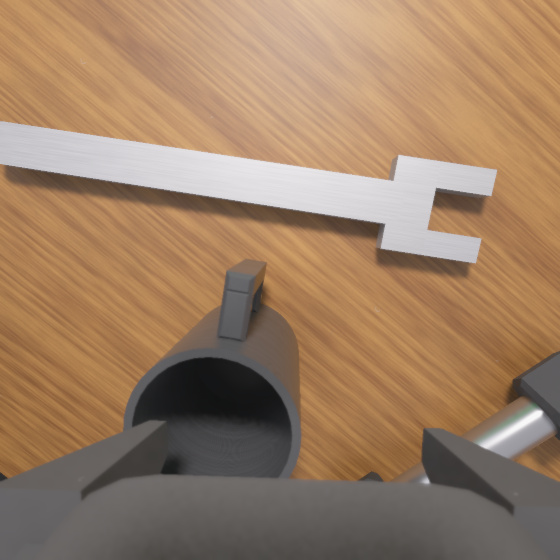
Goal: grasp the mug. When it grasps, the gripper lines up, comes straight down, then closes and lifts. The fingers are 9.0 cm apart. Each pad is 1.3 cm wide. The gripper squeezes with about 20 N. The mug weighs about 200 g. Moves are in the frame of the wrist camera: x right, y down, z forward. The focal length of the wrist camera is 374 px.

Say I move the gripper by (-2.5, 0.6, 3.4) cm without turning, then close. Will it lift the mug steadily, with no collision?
Yes
